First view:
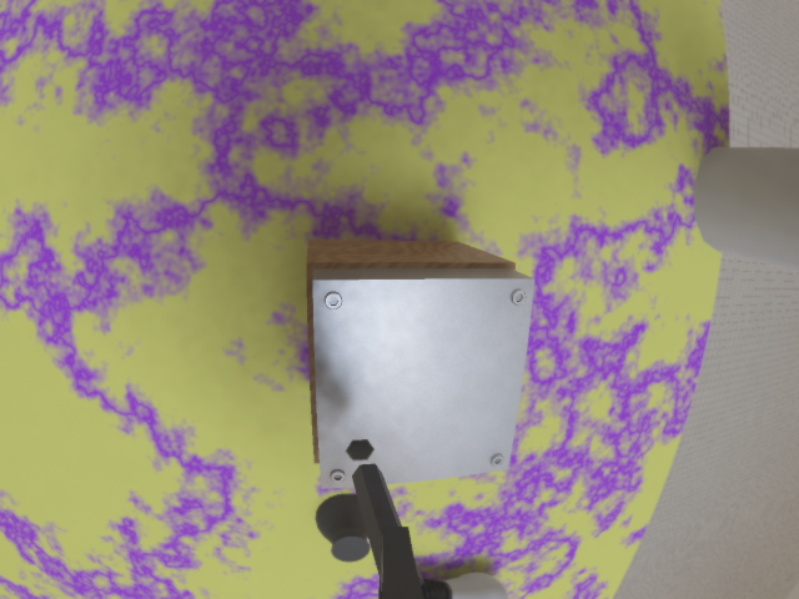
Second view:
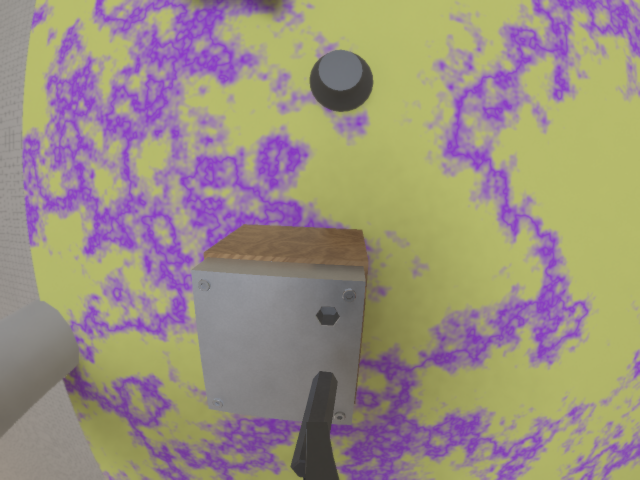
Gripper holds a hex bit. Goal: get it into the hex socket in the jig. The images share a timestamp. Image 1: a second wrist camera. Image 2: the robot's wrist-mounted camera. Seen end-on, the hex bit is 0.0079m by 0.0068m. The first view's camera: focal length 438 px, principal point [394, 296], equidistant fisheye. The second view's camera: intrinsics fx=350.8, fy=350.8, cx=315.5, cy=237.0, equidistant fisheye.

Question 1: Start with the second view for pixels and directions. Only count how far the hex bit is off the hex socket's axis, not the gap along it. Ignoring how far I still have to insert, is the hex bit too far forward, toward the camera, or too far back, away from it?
It's too far back.
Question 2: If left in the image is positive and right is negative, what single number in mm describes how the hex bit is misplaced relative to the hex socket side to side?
-2 mm
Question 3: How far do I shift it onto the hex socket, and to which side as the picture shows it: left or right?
2 mm to the left
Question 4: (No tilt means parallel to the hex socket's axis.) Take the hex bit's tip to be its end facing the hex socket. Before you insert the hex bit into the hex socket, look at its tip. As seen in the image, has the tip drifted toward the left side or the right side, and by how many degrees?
The right side, 3 degrees
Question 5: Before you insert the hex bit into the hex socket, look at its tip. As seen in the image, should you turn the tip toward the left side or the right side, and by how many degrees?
The left side, 3 degrees
